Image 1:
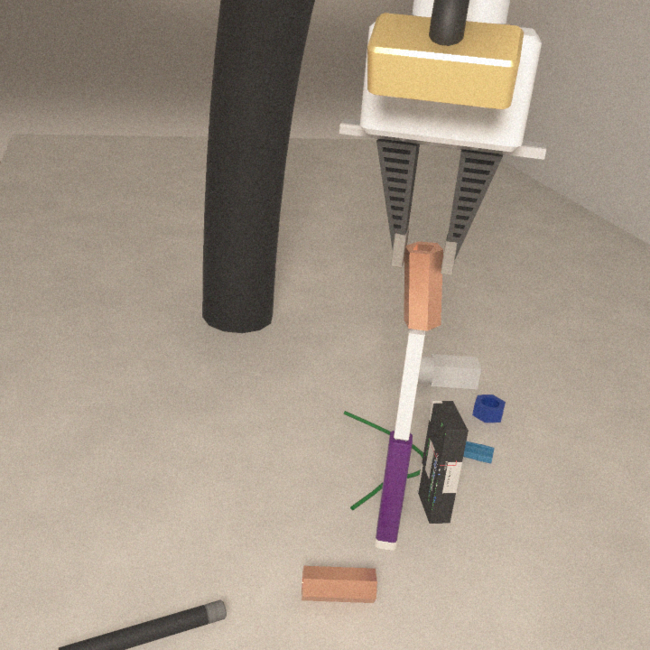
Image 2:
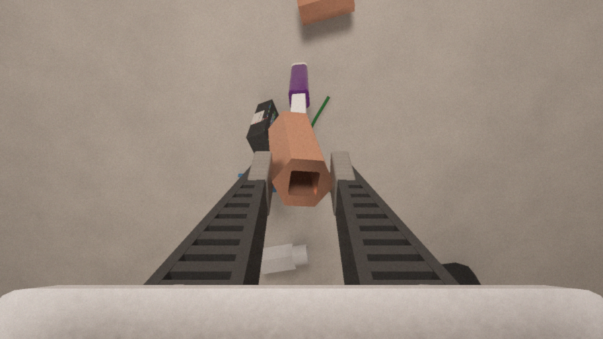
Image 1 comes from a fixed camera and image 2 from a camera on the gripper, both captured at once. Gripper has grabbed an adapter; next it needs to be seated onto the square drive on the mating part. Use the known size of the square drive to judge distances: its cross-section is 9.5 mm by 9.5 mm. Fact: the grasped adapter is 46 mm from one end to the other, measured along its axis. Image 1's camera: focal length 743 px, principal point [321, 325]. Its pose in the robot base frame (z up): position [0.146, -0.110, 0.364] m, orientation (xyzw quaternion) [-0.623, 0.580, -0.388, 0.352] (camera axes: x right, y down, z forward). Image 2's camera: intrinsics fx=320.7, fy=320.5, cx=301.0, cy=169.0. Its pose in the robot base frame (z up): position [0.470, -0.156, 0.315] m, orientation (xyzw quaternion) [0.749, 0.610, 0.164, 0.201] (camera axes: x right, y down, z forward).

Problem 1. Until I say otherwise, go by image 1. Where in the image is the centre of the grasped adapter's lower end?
[422, 323]

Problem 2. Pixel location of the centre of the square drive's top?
[417, 327]

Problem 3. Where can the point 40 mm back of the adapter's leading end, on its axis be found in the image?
[423, 257]

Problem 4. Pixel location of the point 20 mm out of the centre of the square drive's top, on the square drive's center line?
[422, 297]

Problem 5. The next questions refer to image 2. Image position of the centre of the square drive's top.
[298, 148]

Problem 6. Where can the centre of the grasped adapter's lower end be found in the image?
[291, 131]

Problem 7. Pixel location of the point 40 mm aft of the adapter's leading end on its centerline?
[301, 175]

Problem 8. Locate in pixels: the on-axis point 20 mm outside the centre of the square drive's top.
[297, 167]

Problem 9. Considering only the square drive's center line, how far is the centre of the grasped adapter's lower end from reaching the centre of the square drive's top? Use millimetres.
10.1 mm

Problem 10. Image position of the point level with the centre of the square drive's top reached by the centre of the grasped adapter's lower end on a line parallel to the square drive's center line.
[292, 122]

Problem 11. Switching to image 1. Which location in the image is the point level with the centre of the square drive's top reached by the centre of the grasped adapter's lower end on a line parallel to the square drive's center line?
[419, 338]

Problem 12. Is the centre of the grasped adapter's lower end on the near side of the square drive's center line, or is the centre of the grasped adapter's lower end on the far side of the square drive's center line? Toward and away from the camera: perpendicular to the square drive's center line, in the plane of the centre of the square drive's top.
near side

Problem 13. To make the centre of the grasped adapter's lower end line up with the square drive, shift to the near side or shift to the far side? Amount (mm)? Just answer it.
far side, 13.8 mm

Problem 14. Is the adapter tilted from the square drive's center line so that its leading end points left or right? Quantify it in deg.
right, 7°

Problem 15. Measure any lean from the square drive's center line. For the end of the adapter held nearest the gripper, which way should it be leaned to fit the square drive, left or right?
right

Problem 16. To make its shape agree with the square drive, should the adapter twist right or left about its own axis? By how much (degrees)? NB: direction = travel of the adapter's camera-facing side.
right, 14°

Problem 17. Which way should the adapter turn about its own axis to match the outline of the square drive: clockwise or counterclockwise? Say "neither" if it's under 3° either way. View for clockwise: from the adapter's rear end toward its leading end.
counterclockwise

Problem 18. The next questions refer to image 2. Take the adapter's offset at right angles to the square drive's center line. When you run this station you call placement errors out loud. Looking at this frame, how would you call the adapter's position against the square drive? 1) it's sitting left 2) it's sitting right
1

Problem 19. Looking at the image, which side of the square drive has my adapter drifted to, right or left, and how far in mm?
Left, 3.5 mm
